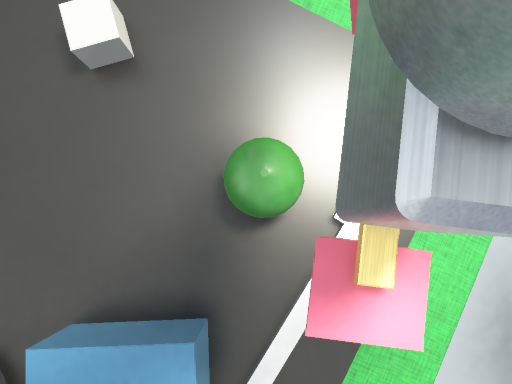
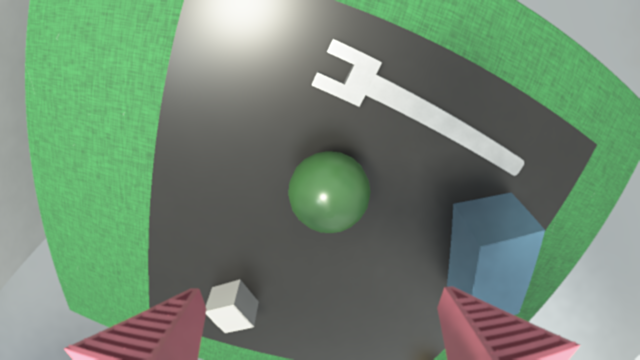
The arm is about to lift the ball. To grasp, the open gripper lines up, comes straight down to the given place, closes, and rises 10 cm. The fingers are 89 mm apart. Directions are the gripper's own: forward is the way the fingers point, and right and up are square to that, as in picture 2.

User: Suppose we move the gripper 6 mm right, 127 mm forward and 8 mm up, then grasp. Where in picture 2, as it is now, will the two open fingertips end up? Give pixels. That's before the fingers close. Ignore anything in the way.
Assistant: (264, 150) and (393, 149)

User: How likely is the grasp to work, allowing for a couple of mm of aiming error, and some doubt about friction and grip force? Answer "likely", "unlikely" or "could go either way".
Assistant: unlikely

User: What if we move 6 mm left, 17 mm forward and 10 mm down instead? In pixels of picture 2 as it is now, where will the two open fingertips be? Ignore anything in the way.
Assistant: (205, 284) and (410, 284)

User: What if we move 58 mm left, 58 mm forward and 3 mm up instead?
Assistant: (137, 207) and (295, 209)

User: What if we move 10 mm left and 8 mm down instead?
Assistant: (184, 310) and (411, 313)

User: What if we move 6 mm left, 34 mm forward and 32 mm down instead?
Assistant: (223, 291) and (396, 291)

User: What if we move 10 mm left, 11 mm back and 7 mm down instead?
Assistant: (175, 329) and (417, 334)

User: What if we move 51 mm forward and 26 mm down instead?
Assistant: (239, 262) and (404, 261)

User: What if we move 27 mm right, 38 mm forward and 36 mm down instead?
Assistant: (288, 293) and (453, 286)

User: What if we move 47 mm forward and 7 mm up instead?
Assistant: (227, 214) and (414, 213)
